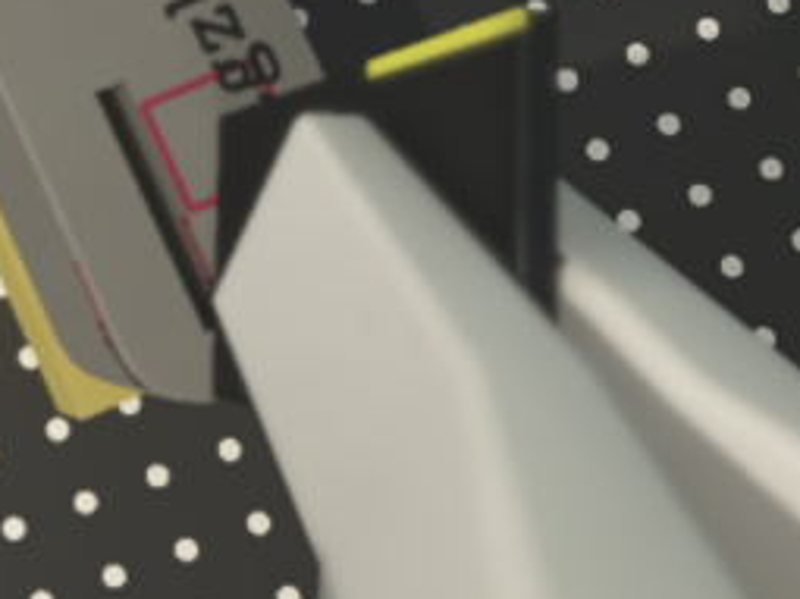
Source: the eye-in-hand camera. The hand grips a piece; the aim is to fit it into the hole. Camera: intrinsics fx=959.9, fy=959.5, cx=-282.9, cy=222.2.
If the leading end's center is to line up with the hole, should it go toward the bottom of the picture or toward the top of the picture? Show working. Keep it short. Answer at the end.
Leading end at (226, 256), hole at (164, 205)
Gap along the axis ≈ 9.3 mm
Pushed straight in, it lands at (176, 259)
Its miss has a component of 55.1 px toward the bottom of the picture
Scale that way ≈ 10.54 px/mm
Offset = 55.1 / 10.54 = 5.2 mm
=> Up
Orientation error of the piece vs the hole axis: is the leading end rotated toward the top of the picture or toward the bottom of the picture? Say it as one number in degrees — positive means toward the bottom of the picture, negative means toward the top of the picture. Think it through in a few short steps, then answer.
Leading end at (226, 256)
30 mm back along its center line: (509, 236)
If it were straight, that would be at (507, 237)
The difference has a component of 0.8 px toward the top of the picture
At about 18.64 px/mm, that's 0.8 / 18.64 = 0.0 mm
Its back end leans asin(0.0 / 30) = 0° that way
=> 0
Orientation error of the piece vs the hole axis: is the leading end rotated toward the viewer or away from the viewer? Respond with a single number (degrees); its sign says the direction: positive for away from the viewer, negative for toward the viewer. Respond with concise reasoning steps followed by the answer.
Leading end at (226, 256)
30 mm back along its center line: (509, 236)
If it were straight, that would be at (507, 237)
The difference has a component of 3.0 px away from the viewer
At about 18.7 px/mm, that's 3.0 / 18.7 = 0.2 mm
Its back end leans asin(0.2 / 30) = 0° that way
=> 0
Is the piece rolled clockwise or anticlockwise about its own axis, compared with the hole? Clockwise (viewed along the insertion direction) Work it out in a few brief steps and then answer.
Across its leading end, its midline runs from (222, 398) to (230, 117)
Matched to the hole, that would run from (287, 387) to (166, 127)
So it's rolled about 27° clockwise
=> Clockwise
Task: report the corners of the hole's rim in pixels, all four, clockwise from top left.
(94, 92), (124, 79), (236, 320), (205, 333)
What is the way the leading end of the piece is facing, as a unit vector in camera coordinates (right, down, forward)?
[0.02, 0.07, 1.00]
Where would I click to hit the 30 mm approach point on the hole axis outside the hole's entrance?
(371, 165)
